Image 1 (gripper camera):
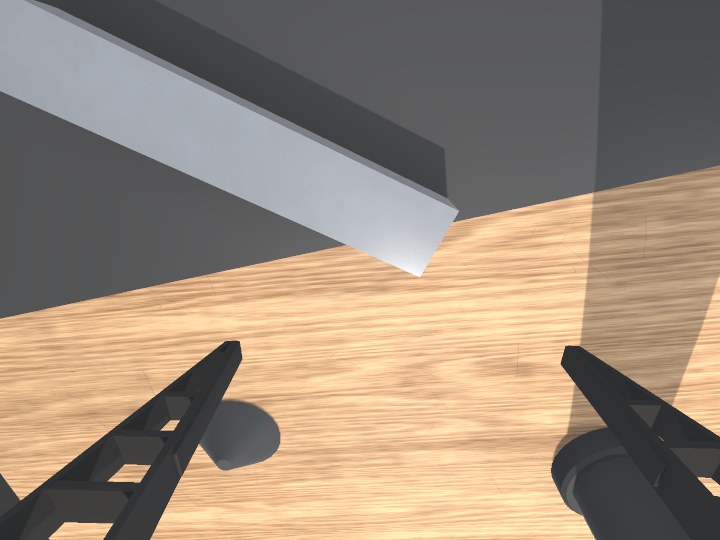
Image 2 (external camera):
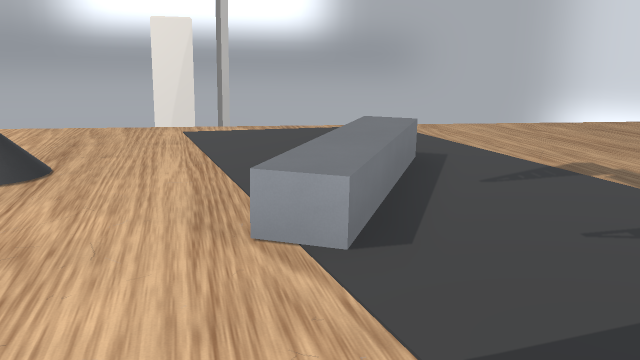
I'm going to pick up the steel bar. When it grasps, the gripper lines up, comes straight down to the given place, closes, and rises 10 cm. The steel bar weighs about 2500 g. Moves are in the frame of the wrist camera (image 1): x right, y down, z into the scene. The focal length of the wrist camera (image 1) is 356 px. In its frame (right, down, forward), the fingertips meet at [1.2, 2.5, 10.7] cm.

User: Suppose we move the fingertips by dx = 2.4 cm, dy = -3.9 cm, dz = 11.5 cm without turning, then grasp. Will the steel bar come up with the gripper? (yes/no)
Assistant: no
